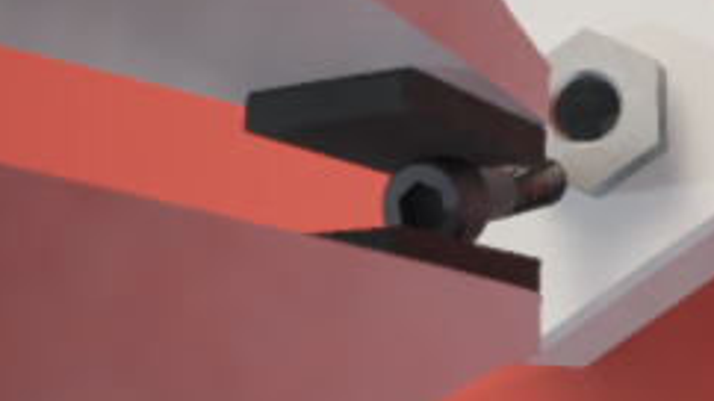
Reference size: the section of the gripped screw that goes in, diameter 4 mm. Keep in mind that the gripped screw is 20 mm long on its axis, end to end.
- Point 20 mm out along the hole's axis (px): (485, 32)
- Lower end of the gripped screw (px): (545, 181)
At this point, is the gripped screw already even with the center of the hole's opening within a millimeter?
Yes
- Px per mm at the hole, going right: 12.1
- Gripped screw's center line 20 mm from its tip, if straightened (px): (433, 125)
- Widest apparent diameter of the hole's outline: 71 px
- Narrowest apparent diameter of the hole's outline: 63 px
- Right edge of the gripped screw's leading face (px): (569, 180)
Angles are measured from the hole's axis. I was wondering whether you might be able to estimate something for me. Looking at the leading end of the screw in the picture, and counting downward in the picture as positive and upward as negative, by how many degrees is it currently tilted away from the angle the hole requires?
-14°
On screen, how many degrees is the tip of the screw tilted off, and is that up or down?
14°, up
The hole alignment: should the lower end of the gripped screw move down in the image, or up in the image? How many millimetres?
Up, 5.8 mm
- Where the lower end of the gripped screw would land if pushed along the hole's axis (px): (547, 183)
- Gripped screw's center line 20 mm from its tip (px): (424, 208)
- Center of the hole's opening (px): (585, 108)
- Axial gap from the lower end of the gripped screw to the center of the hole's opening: 0.6 mm
